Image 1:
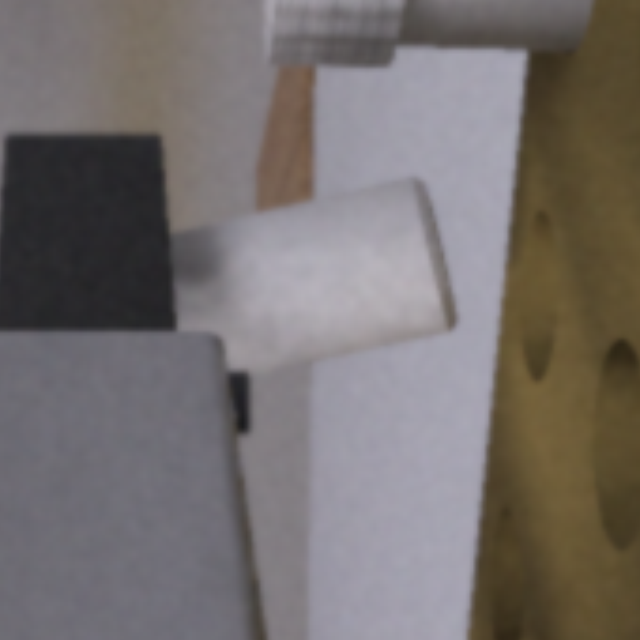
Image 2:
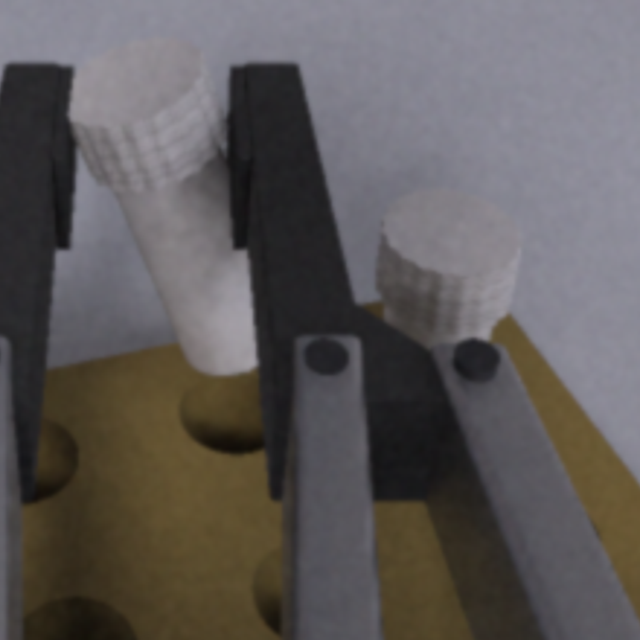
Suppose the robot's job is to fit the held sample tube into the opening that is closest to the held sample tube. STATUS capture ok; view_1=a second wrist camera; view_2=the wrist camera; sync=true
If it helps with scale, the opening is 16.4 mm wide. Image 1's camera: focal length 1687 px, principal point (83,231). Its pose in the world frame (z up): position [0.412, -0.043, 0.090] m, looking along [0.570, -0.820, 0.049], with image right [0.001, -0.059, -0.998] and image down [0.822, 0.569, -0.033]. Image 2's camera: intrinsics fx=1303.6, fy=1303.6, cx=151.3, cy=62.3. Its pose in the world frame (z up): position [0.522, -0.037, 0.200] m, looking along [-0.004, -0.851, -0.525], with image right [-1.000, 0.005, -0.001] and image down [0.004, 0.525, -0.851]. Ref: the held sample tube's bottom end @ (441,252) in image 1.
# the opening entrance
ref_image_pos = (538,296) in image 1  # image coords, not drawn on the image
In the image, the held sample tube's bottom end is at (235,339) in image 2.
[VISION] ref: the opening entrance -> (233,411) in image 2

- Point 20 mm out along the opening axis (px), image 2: (238,310)
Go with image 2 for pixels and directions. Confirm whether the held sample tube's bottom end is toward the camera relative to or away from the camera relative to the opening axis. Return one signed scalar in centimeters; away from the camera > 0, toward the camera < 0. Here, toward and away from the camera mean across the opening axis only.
0.6
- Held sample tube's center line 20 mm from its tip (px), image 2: (195,240)
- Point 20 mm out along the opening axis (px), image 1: (327,288)
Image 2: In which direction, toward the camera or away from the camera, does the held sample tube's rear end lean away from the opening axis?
Toward
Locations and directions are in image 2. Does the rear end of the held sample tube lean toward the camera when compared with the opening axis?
Yes
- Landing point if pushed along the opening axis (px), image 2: (233,380)
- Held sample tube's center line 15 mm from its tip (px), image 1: (293,285)
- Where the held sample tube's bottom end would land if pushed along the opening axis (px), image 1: (528,254)
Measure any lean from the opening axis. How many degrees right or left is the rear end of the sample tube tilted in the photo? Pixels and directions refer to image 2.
18° left.
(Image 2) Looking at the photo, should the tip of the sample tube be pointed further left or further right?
It should be pointed further left.
